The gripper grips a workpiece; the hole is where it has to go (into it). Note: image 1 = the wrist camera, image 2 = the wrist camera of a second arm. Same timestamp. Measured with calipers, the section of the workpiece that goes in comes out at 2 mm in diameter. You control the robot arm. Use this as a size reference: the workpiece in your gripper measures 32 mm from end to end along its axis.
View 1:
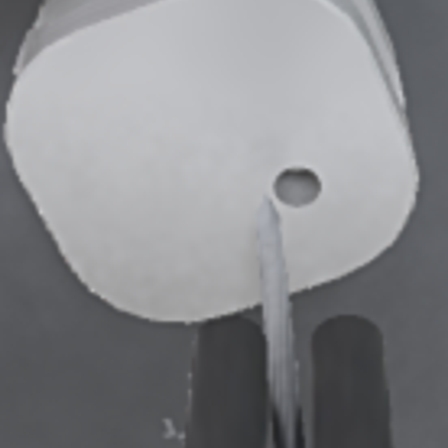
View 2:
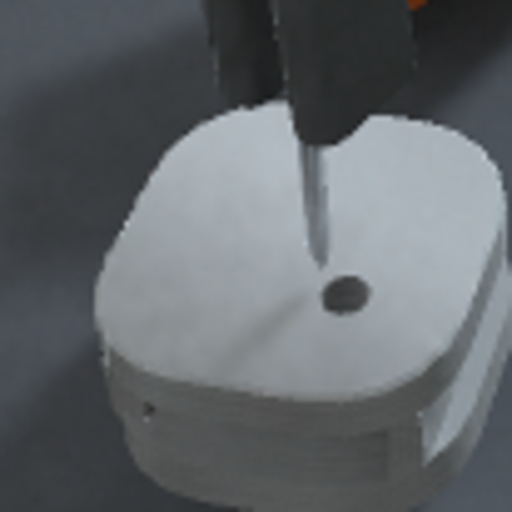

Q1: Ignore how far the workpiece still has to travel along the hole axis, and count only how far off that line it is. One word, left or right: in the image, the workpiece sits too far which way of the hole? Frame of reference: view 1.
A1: left
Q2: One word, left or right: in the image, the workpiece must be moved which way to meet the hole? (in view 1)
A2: right
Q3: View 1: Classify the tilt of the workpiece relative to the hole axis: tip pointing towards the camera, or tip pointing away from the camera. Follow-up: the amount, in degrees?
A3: 0 degrees
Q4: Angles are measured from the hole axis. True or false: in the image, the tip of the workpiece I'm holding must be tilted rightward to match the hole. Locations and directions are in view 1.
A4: True
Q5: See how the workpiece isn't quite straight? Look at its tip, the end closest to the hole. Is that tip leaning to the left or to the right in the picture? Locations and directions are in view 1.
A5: Left
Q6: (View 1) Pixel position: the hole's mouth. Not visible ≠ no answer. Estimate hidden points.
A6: [297, 187]
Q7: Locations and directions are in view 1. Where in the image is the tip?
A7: [265, 194]
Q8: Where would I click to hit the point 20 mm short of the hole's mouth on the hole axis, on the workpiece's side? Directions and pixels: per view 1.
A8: [305, 382]
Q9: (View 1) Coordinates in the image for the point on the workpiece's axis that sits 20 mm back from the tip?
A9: [284, 393]
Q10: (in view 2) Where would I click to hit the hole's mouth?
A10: [345, 295]
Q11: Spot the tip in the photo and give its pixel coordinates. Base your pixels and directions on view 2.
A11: [321, 269]
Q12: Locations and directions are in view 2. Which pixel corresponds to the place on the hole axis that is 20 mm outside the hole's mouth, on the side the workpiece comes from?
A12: [318, 115]
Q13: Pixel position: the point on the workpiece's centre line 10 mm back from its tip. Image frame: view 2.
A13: [313, 184]
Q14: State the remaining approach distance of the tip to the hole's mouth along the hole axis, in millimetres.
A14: 1 mm
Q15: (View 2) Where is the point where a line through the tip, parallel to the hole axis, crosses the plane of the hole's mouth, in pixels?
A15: [323, 279]
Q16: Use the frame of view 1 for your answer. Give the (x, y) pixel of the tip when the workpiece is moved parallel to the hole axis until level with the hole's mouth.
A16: [265, 184]
